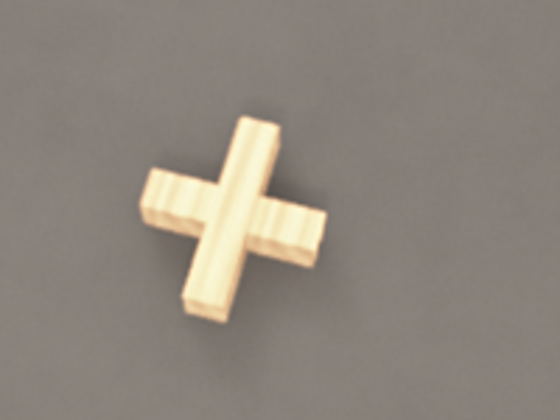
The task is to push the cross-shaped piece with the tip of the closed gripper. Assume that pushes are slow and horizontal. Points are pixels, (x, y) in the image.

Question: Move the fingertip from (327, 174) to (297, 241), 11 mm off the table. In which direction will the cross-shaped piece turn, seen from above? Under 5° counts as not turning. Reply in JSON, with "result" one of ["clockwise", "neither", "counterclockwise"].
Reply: {"result": "clockwise"}
